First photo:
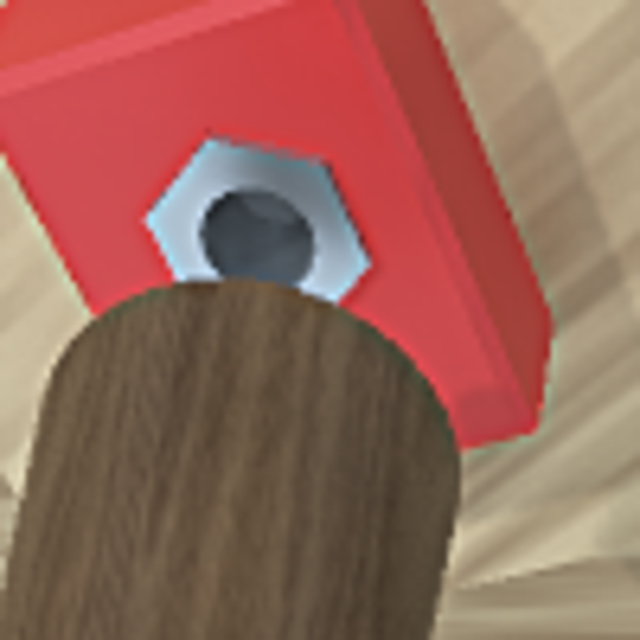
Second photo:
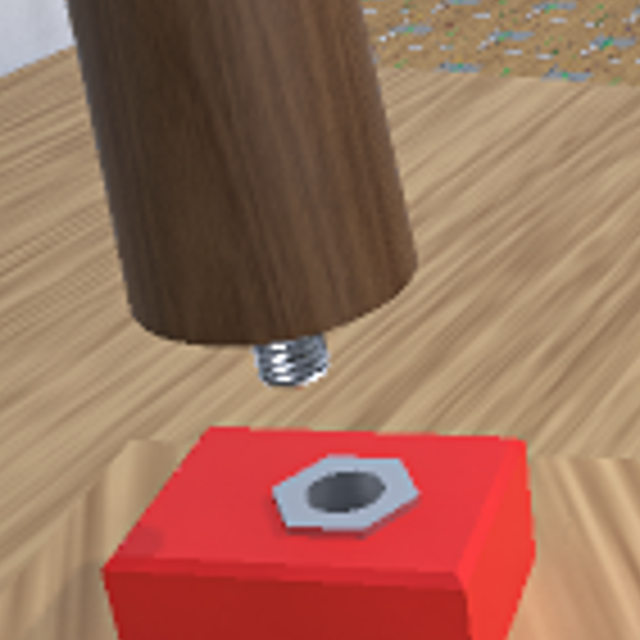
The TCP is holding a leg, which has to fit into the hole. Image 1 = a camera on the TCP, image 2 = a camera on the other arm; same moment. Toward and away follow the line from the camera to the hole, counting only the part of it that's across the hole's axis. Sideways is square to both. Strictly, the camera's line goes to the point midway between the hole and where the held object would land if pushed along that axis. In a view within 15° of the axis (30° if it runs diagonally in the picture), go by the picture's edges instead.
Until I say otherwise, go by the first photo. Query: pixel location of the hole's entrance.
x=257, y=242

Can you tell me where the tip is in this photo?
x=270, y=377

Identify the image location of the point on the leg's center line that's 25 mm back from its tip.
x=226, y=585

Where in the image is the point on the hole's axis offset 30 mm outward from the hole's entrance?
x=188, y=461

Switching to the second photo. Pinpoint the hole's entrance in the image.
x=344, y=491

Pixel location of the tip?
x=294, y=372

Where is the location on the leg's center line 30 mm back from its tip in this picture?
x=238, y=107

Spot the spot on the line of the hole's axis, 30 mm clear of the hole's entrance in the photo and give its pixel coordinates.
x=306, y=251

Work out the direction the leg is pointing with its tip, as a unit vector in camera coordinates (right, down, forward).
[0.08, 0.83, 0.55]

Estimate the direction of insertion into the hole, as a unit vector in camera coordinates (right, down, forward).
[0.06, 0.85, 0.53]

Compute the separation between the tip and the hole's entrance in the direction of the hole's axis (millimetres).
17 mm

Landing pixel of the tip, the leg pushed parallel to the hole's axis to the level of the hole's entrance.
x=317, y=504

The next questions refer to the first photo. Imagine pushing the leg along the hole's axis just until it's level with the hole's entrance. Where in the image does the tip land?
x=304, y=257

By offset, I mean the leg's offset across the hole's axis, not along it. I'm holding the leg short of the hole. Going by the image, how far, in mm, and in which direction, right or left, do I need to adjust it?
4 mm, left

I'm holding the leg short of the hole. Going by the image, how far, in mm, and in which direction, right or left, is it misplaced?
4 mm, right

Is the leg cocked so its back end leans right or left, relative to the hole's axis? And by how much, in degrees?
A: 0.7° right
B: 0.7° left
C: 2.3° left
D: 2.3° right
D

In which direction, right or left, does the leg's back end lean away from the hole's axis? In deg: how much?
Right, 2.3°

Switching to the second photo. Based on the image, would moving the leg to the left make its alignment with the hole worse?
Yes

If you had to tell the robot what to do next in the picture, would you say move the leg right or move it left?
I'd say move it right.
